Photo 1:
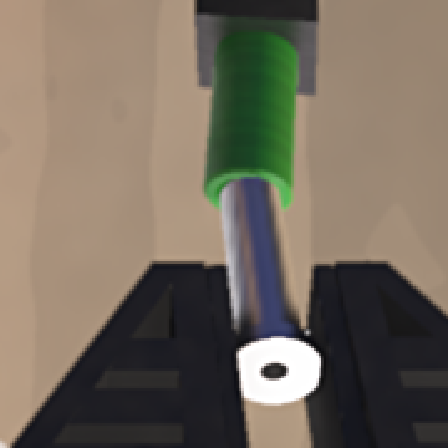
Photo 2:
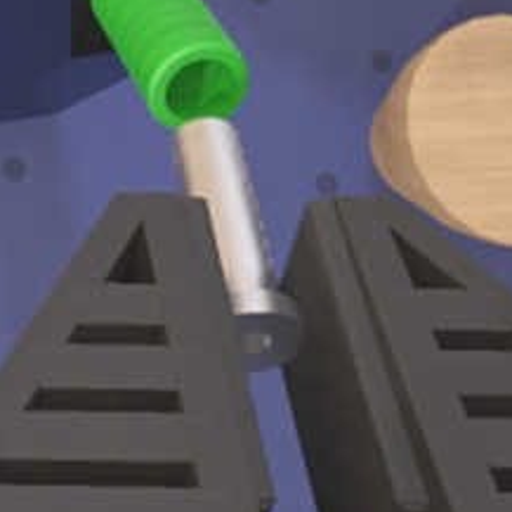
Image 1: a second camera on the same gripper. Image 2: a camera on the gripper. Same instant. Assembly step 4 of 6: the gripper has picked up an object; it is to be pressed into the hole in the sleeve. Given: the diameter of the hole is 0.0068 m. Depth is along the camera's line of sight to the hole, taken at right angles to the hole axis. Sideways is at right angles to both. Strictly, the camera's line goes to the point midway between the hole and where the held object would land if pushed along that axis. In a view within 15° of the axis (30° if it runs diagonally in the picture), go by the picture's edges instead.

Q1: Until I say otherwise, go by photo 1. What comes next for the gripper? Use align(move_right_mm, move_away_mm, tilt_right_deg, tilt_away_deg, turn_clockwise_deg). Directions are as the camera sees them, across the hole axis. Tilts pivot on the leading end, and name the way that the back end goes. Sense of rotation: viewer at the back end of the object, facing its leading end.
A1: align(-0.3, 3.9, -9, 13, 0)

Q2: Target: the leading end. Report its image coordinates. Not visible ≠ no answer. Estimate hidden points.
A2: (249, 198)

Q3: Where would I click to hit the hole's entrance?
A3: (247, 196)

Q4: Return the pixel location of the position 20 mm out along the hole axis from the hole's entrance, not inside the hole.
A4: (235, 381)

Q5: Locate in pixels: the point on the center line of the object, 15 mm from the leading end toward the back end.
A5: (267, 318)

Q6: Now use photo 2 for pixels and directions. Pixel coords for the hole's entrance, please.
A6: (200, 90)

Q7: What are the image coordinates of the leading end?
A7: (204, 142)

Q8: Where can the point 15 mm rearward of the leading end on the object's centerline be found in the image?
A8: (237, 281)

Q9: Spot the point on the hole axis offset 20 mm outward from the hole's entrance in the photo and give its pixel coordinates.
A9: (292, 232)

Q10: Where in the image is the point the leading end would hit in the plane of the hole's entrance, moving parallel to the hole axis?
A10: (194, 125)

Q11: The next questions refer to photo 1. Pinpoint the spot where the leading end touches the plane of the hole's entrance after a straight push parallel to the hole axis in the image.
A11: (251, 176)

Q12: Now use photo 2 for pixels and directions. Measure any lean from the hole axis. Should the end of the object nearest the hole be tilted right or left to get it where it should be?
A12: left

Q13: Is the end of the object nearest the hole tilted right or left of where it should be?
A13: right
